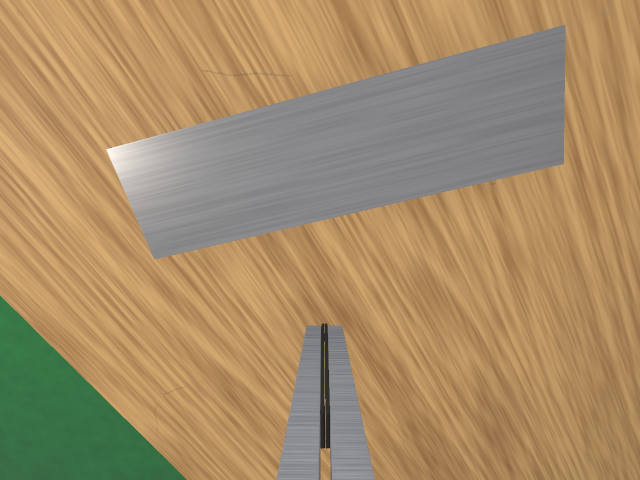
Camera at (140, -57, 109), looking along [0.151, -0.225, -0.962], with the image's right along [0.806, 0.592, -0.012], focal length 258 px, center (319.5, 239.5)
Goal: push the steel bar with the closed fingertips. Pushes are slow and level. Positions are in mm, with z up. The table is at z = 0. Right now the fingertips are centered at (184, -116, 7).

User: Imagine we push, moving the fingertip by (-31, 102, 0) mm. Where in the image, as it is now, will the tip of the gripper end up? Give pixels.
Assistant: (426, 90)

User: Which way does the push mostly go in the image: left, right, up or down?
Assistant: up

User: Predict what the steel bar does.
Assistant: It slides, and turns counterclockwise by about 30° (seen from above).

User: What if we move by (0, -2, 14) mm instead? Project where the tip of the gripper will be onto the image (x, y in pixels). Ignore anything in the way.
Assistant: (322, 361)
